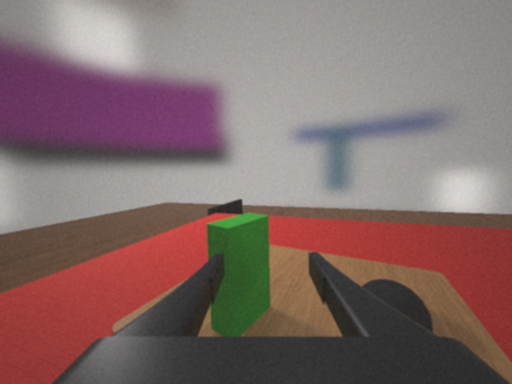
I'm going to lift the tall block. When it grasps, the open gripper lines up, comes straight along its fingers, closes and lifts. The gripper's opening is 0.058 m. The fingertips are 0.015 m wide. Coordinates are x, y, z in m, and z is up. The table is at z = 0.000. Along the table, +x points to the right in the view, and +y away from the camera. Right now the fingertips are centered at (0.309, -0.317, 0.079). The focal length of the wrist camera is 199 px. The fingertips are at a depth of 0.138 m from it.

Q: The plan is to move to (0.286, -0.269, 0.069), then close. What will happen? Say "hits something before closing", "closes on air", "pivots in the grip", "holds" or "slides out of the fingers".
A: holds
